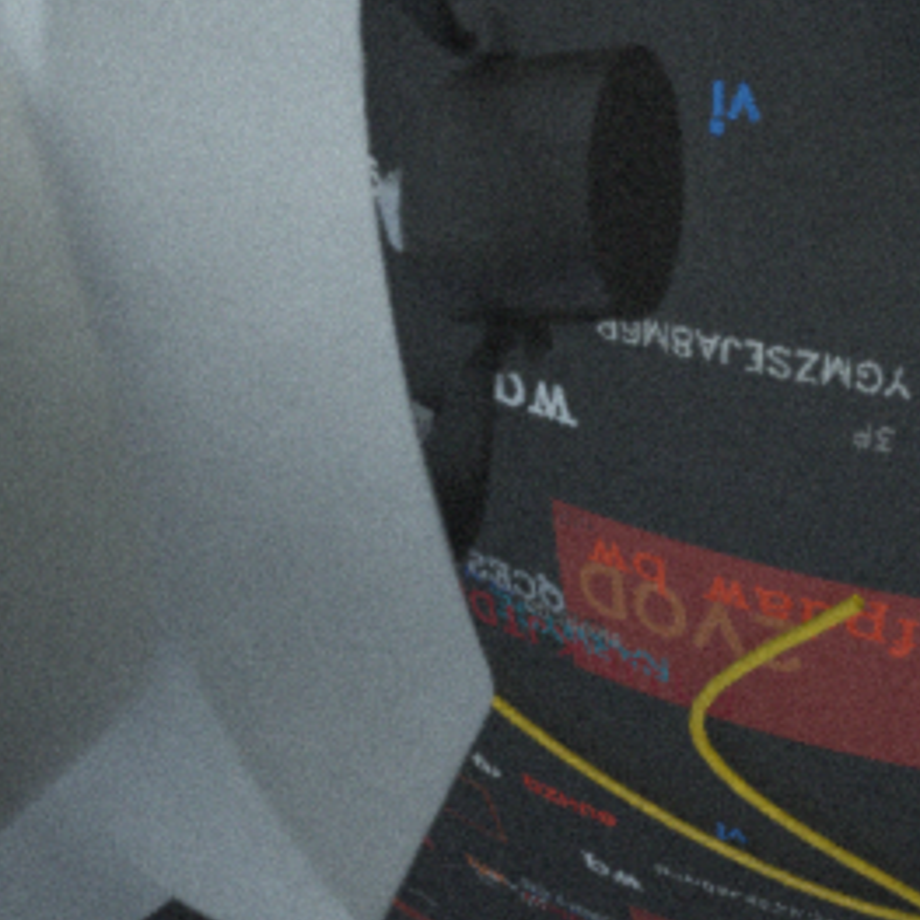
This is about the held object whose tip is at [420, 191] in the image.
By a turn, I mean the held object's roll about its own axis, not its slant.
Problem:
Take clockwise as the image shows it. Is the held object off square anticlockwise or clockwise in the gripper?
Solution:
anticlockwise
